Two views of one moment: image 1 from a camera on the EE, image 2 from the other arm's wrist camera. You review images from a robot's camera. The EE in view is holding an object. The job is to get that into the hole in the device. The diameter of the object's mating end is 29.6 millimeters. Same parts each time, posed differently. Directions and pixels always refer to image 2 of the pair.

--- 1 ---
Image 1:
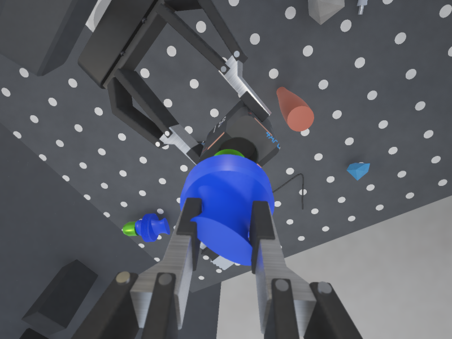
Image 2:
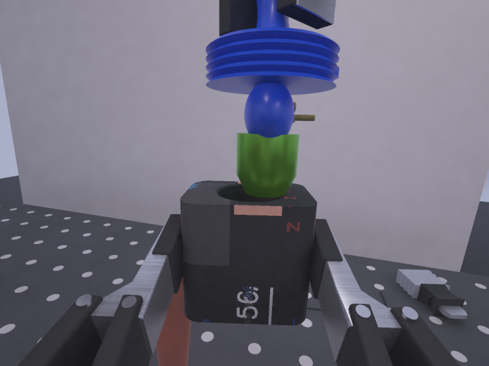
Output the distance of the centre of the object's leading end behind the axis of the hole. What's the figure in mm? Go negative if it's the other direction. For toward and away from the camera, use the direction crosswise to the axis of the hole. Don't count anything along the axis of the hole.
-2.8
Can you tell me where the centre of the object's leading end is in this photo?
(265, 192)
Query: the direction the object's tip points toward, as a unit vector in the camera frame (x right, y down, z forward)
[-0.02, 0.98, 0.22]

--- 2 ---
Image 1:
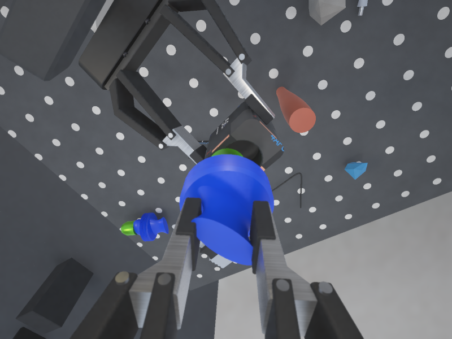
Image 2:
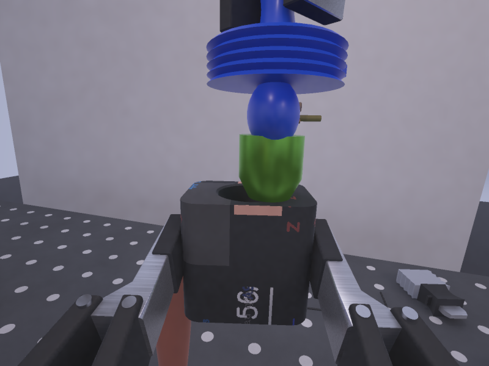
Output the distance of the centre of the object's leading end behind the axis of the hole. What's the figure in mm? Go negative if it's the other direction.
-8.4
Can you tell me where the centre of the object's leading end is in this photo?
(269, 196)
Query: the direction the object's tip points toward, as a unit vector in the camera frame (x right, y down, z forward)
[-0.02, 0.98, 0.22]

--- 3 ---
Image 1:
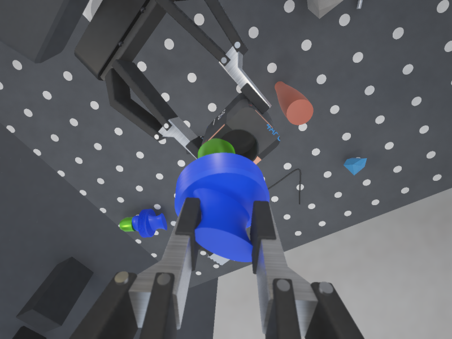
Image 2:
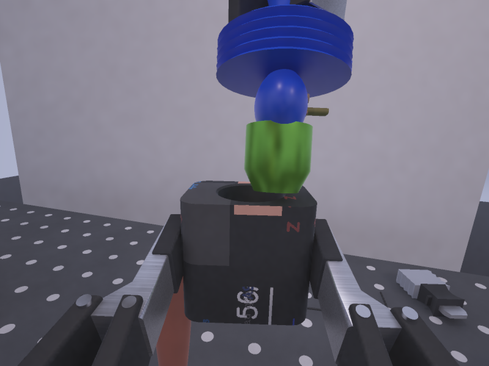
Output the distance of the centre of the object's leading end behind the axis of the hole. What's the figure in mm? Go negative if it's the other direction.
-14.0
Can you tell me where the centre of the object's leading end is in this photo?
(275, 191)
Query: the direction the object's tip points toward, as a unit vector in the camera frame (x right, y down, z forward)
[-0.05, 1.00, 0.04]

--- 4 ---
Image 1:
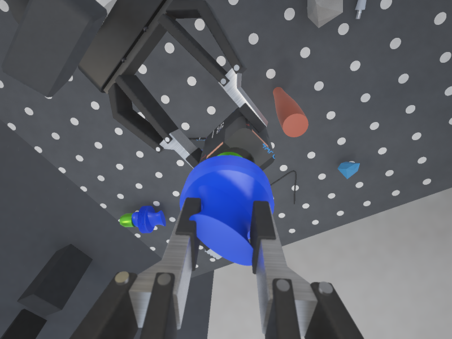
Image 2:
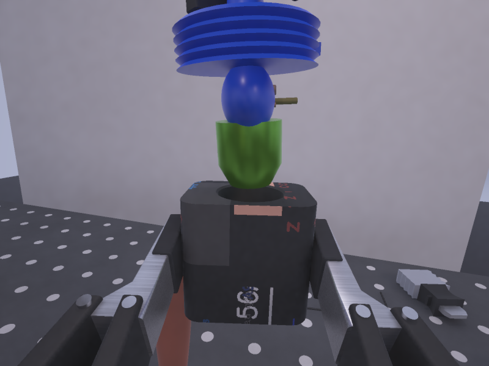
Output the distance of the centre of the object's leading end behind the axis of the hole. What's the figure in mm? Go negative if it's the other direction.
-7.3
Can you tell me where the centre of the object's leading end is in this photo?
(250, 182)
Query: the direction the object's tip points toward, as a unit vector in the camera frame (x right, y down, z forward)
[0.04, 0.95, 0.30]
